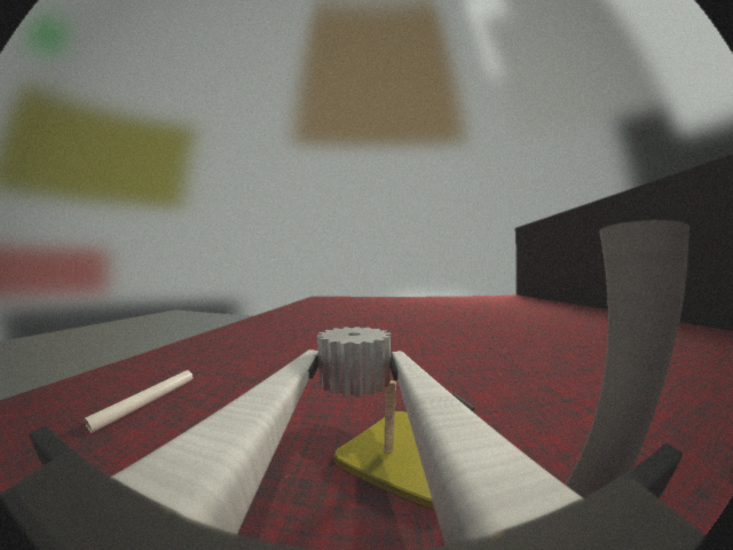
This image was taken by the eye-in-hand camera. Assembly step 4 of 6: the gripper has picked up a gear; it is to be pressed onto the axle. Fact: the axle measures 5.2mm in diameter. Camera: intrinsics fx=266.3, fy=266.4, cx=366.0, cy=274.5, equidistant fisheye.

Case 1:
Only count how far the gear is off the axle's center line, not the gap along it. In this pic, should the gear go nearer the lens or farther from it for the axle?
Farther
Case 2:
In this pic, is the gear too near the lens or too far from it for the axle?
Too near
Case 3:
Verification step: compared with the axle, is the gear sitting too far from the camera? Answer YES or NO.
NO
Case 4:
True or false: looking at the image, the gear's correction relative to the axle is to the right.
True
